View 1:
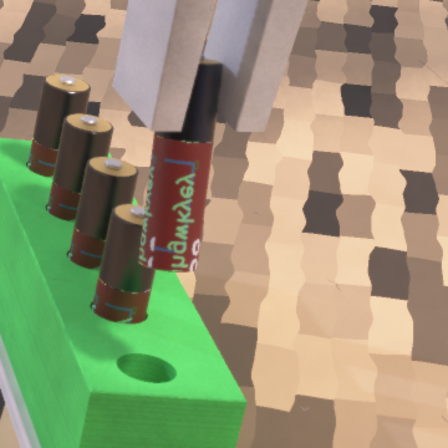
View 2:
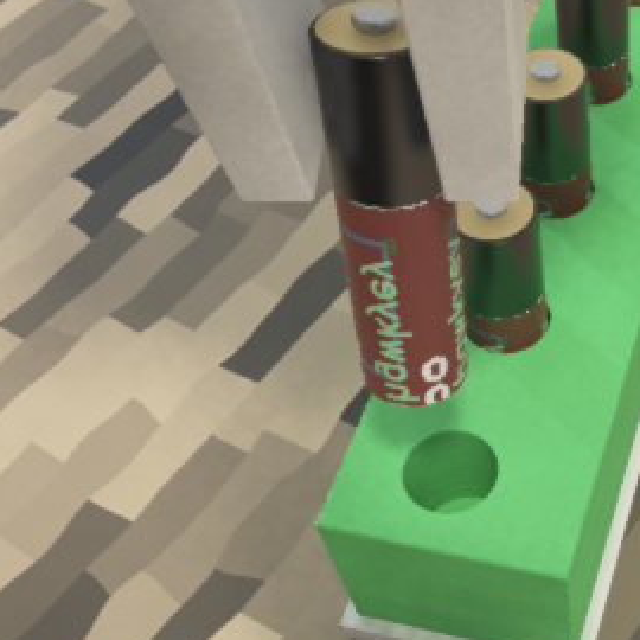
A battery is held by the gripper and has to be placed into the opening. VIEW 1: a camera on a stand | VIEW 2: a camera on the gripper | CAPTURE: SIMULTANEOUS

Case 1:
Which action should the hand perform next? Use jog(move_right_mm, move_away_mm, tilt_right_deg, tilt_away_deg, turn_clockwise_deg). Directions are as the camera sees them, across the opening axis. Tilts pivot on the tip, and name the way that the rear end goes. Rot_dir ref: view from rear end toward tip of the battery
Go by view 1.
jog(0.4, 1.4, 5, -12, 0)
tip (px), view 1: (167, 266)
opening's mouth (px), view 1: (146, 368)
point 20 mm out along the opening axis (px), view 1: (162, 296)
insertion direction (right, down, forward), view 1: [-0.20, 0.88, 0.44]
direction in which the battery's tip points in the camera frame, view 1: [-0.12, 0.96, 0.24]
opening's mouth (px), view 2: (450, 471)
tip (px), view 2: (416, 372)
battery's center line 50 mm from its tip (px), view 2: (376, 25)
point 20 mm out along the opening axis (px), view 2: (433, 401)
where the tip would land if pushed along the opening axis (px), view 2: (443, 476)
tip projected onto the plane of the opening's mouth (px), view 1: (144, 370)

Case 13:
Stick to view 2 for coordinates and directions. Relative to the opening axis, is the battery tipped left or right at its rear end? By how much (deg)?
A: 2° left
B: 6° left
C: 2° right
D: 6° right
D

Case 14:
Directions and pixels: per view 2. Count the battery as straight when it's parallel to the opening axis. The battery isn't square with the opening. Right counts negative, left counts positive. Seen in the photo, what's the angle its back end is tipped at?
-6°

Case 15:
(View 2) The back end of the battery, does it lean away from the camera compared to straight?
Yes

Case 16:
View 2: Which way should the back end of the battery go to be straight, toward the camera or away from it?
Toward the camera, by 12°.

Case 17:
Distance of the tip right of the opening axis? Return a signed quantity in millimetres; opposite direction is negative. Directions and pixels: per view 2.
-1

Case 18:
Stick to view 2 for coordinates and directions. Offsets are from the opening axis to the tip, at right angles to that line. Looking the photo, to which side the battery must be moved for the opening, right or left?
Right
